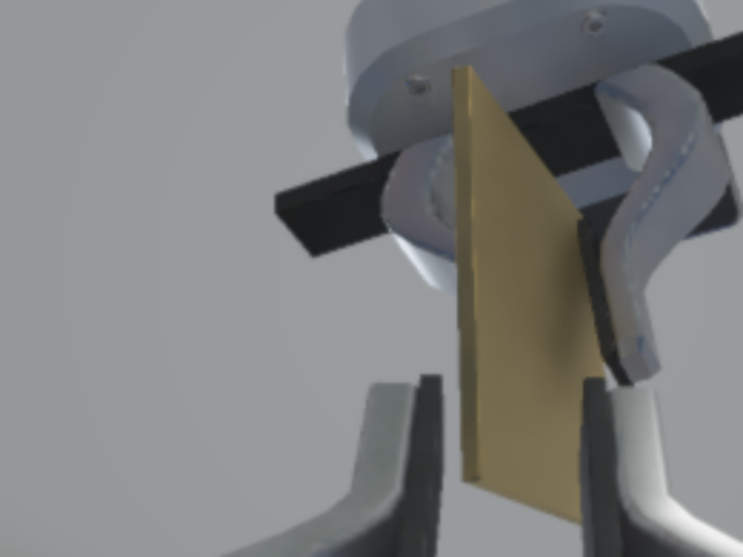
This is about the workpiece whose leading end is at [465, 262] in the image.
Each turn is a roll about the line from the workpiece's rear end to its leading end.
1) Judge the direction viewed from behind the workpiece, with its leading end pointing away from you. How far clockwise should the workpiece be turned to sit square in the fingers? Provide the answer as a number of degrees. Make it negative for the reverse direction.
11
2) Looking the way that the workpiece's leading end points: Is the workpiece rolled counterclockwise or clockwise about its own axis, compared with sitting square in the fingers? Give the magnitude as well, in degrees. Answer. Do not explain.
Counterclockwise, 11°
